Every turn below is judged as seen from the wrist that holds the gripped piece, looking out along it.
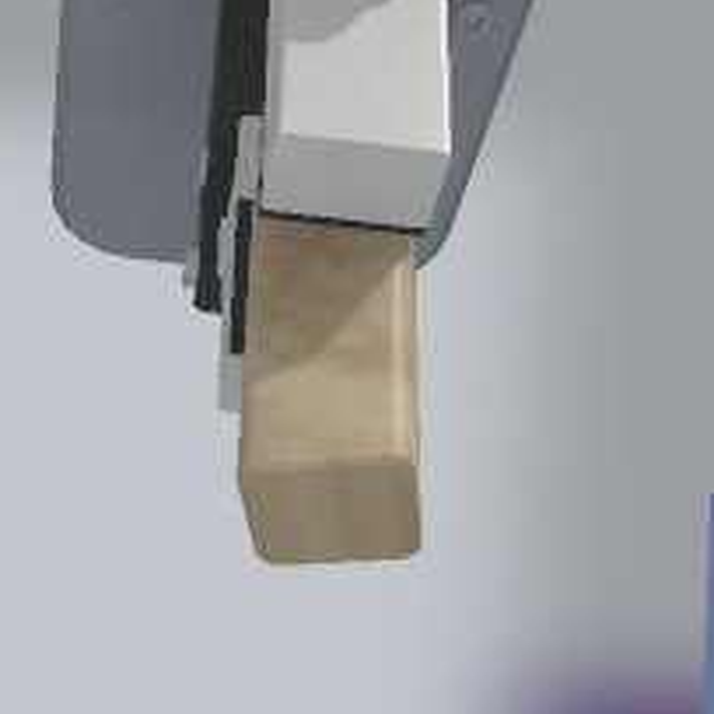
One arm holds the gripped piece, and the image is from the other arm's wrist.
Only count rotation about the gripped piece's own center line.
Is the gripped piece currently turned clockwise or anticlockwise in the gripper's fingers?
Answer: clockwise
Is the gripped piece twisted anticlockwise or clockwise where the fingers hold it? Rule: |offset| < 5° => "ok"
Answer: clockwise
